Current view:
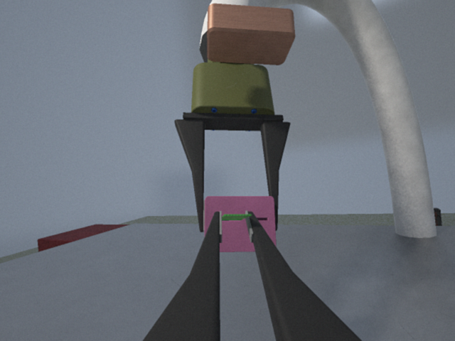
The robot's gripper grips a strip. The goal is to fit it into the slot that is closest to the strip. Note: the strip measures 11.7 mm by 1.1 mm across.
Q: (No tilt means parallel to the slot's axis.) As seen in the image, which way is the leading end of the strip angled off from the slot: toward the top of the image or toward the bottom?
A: bottom
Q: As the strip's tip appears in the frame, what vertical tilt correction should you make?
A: Tip tilted up
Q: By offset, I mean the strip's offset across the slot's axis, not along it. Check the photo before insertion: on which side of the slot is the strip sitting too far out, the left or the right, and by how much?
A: The left, 3 mm
